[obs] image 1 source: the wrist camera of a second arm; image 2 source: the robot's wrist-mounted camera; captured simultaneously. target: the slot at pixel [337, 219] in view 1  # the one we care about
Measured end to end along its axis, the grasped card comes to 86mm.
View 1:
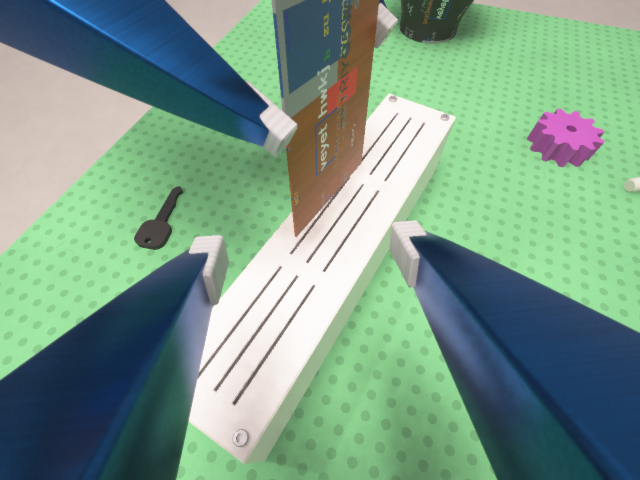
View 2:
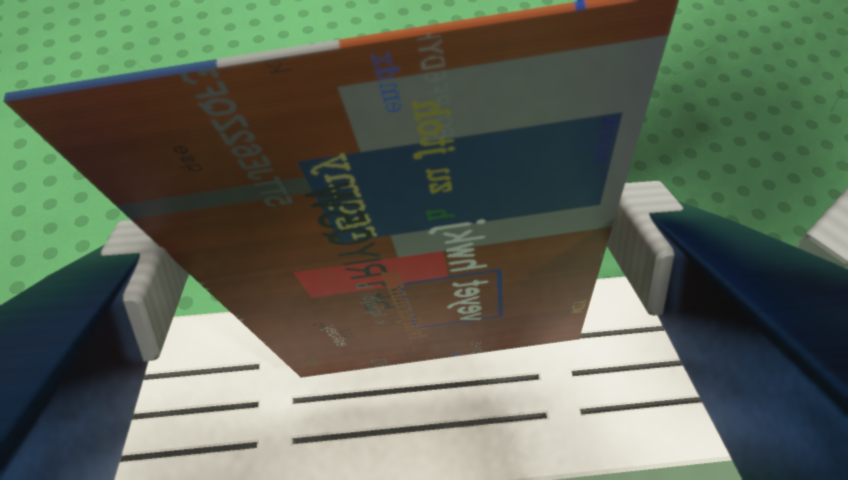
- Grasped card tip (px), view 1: x=331, y=196
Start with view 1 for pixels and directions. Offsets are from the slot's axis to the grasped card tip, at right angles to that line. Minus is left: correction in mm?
3.0 mm
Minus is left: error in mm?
-3.0 mm
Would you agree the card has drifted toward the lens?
Yes
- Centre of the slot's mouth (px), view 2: x=417, y=388
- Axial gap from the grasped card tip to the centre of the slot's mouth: 20.7 mm
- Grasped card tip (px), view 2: x=438, y=357
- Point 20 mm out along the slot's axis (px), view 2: x=416, y=354
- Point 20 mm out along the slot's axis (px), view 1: x=338, y=192
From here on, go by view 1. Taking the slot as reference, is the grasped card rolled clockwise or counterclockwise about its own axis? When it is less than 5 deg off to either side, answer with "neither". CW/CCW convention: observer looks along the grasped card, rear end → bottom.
neither
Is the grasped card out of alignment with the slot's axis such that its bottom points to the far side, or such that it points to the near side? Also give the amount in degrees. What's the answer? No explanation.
8 deg to the near side
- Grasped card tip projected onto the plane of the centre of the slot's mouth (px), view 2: x=436, y=391
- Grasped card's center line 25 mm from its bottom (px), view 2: x=423, y=312
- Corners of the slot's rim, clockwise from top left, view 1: x=361, y=184, x=363, y=185, x=309, y=261, x=306, y=260
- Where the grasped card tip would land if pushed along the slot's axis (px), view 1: x=330, y=224
